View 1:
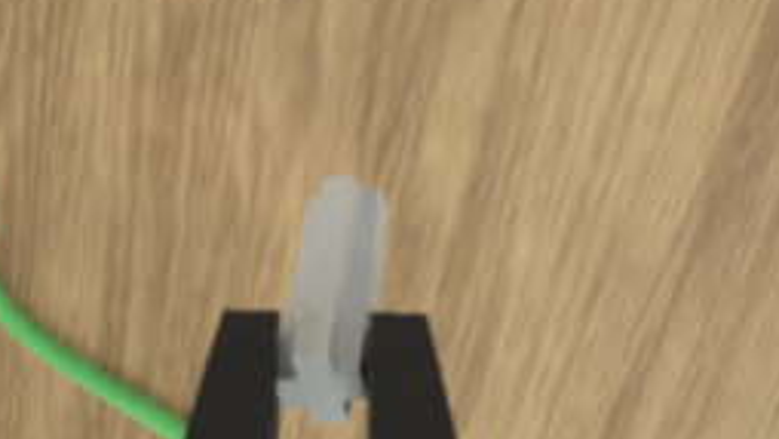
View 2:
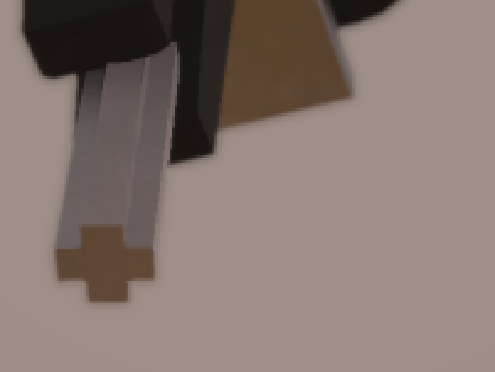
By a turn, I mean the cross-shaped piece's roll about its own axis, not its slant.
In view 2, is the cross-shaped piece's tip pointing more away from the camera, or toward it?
Toward
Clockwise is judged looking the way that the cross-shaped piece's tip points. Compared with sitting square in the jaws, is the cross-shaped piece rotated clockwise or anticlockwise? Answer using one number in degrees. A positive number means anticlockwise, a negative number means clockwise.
14.6
